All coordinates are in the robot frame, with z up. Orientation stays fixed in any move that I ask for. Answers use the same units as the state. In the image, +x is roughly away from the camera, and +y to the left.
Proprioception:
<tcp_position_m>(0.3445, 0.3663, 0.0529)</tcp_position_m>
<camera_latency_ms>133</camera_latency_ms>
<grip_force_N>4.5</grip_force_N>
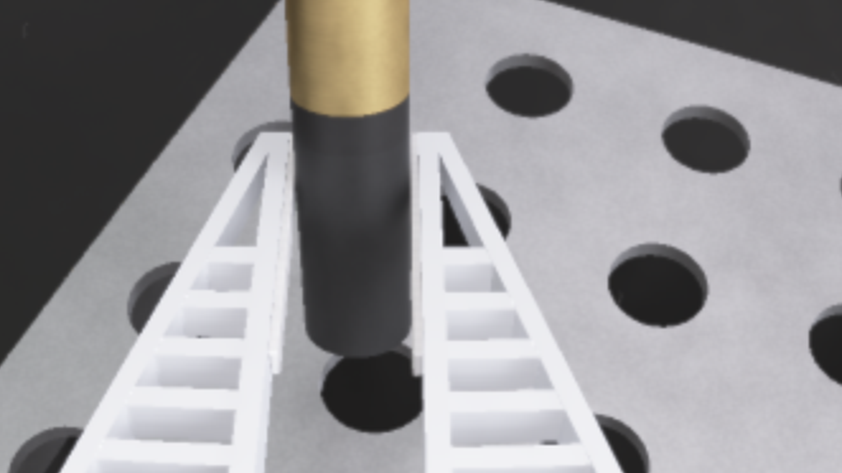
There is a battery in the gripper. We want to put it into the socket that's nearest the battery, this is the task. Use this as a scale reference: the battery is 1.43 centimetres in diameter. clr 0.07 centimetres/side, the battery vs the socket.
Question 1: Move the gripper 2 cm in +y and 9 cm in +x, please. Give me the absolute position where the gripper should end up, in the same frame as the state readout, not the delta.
(0.4345, 0.3863, 0.0529)
